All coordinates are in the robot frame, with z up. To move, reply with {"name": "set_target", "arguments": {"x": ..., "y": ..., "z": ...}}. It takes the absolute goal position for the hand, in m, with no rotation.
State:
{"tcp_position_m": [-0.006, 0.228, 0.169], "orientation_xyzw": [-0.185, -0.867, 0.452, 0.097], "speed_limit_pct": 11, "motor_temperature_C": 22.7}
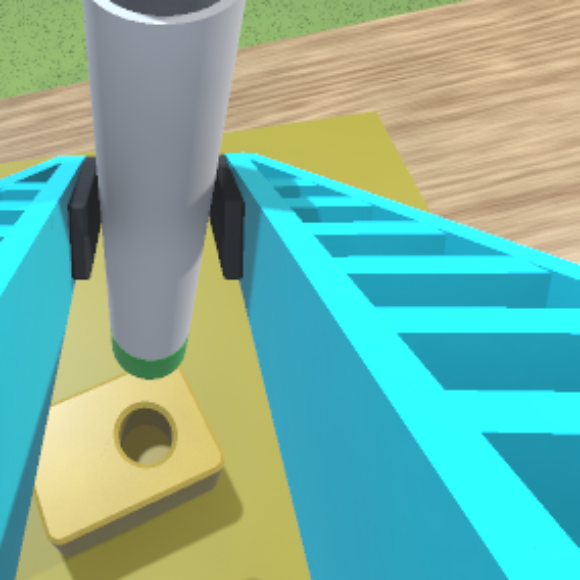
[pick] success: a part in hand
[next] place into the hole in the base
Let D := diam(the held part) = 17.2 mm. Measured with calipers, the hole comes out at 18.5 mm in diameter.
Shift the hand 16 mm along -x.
{"name": "set_target", "arguments": {"x": -0.022, "y": 0.228, "z": 0.169}}
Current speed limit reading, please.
11%
